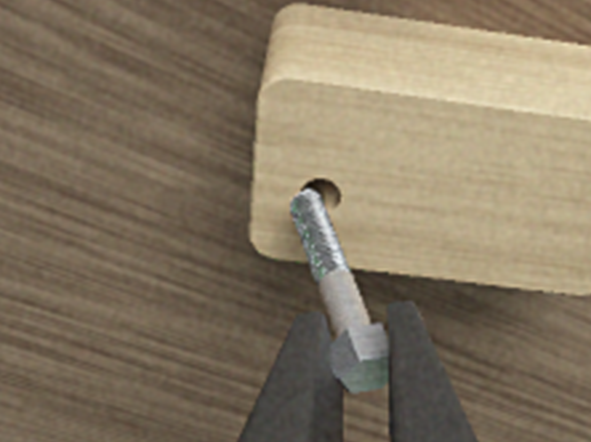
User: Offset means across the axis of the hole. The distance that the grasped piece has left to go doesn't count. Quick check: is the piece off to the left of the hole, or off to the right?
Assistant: It's off to the left.
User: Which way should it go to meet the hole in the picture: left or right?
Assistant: Right
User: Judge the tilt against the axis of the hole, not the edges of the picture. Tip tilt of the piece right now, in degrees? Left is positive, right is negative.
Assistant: +19°
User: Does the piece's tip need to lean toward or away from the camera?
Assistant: It needs to lean away from the camera.
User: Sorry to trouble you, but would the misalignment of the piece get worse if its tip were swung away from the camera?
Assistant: No
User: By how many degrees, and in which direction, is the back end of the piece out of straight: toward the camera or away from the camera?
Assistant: 8°, away from the camera
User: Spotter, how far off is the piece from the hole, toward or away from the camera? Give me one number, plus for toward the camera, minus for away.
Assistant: -0.7 mm
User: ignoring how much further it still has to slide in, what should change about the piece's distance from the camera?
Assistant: make it closer
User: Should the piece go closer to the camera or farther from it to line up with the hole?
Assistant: Closer
